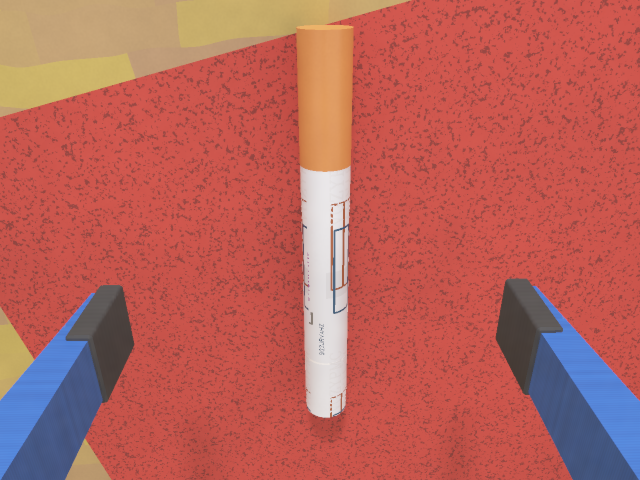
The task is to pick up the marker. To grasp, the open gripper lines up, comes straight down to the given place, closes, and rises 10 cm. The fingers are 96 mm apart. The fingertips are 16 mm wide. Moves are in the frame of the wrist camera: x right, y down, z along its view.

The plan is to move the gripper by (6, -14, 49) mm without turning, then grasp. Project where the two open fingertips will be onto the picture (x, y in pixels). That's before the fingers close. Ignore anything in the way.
(197, 255) and (469, 251)

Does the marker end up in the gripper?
Yes.
